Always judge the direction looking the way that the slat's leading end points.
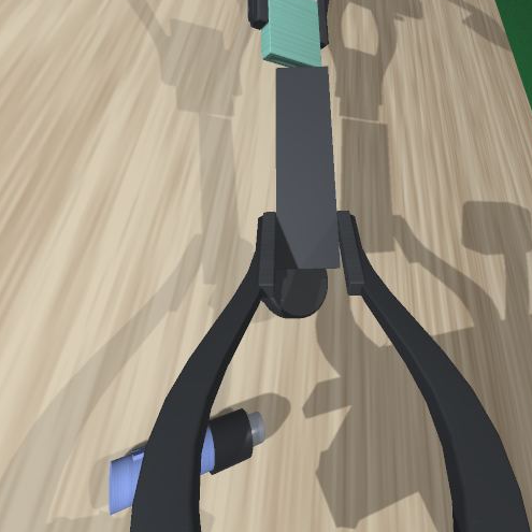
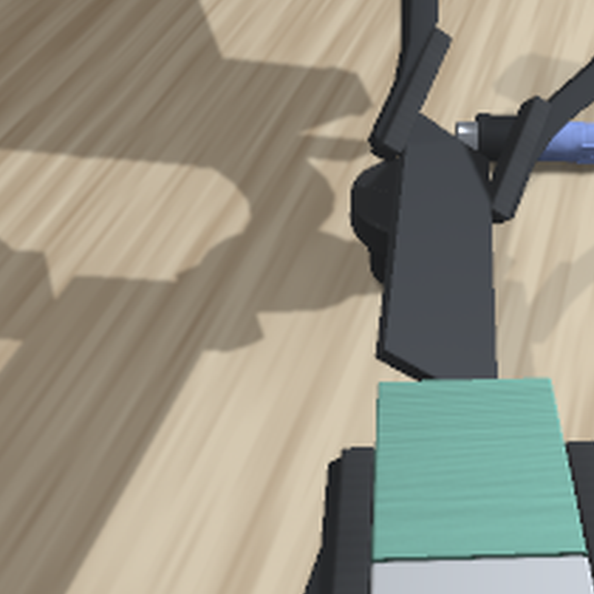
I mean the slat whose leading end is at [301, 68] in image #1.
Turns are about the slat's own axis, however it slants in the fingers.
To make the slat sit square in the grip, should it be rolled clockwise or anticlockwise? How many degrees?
Clockwise, 2°
